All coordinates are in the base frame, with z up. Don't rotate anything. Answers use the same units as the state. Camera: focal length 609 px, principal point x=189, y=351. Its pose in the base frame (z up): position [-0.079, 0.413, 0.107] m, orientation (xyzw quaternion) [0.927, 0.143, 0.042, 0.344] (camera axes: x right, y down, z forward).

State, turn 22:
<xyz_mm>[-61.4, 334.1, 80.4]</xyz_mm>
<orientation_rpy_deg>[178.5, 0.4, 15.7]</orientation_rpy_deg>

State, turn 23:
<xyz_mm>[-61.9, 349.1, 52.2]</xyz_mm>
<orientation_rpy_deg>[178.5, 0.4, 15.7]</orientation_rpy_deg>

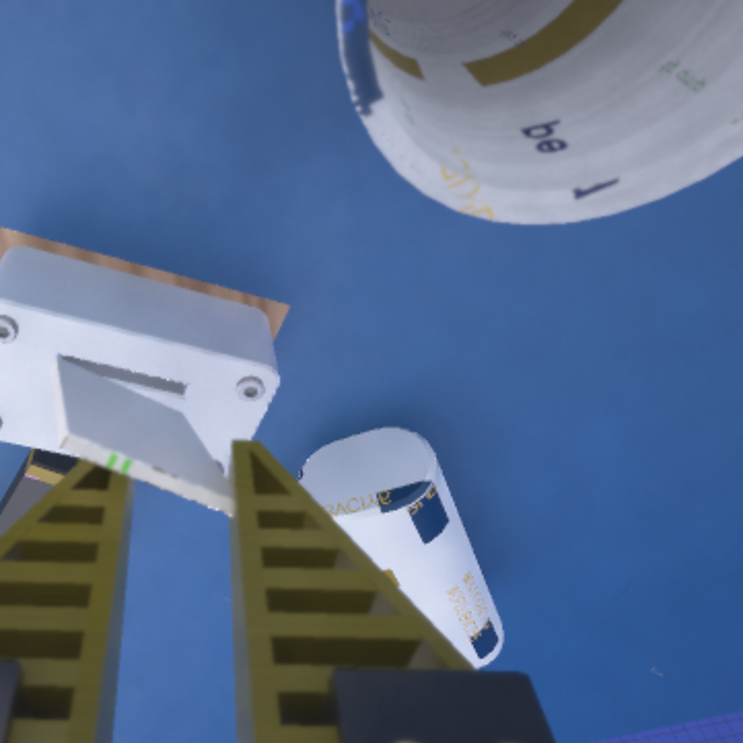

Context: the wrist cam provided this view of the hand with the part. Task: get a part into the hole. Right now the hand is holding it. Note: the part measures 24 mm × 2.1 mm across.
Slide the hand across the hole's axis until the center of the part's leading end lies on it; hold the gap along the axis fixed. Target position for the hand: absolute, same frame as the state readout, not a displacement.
[-60.5, 342.6, 52.8]
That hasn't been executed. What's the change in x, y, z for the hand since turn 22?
[-0.5, 15.0, -28.2]
